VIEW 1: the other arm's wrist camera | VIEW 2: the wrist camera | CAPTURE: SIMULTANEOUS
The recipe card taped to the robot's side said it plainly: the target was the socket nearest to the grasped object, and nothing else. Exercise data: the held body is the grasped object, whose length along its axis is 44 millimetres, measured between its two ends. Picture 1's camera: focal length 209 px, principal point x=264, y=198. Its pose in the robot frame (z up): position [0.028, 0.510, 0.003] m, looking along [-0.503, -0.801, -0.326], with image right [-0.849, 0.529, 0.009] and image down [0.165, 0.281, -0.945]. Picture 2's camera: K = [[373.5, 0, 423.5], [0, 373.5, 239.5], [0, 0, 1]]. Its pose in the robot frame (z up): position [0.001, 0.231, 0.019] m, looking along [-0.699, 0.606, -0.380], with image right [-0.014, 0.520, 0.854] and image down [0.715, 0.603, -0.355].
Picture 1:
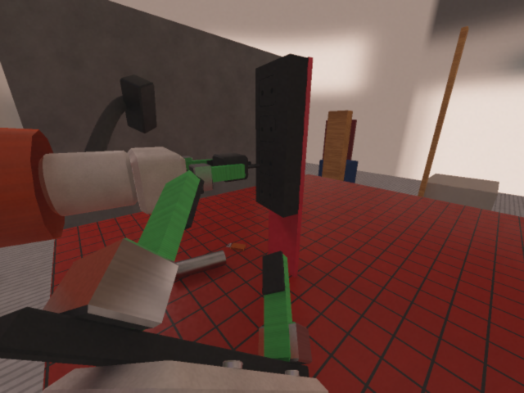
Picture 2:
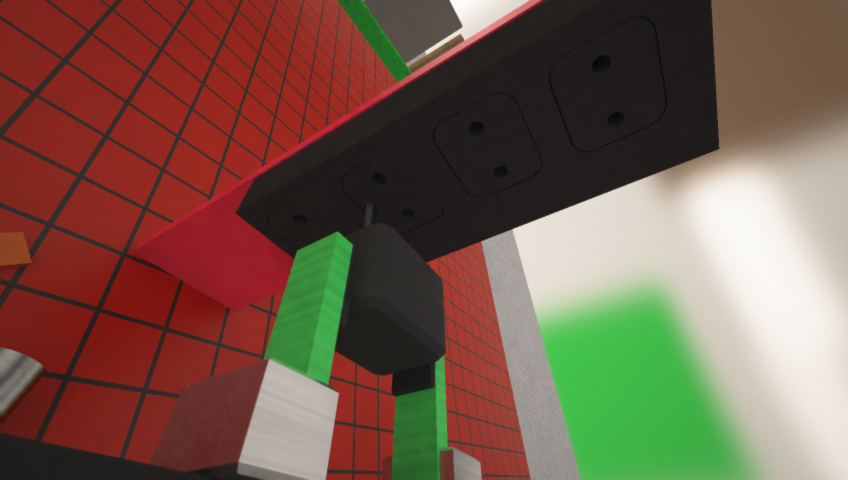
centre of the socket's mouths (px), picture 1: x=266, y=162
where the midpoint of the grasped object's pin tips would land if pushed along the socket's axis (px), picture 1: x=265, y=163
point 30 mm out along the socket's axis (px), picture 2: x=387, y=258
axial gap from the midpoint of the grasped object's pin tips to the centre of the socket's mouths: 15.3 mm
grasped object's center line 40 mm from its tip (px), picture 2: x=378, y=331
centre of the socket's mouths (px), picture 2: x=394, y=197
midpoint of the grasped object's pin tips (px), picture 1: x=254, y=164
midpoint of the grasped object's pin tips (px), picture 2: x=388, y=225
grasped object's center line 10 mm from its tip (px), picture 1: x=247, y=165
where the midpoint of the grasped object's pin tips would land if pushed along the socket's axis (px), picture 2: x=391, y=196

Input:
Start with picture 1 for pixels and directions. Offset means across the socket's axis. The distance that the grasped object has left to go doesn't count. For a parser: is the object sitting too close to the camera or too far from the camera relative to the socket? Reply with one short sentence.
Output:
It is too far from the camera.

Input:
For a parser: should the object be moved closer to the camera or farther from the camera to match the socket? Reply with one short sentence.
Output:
It should be moved closer to the camera.

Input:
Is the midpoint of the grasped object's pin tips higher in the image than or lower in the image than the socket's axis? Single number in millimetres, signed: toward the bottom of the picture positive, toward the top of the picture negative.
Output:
0.5
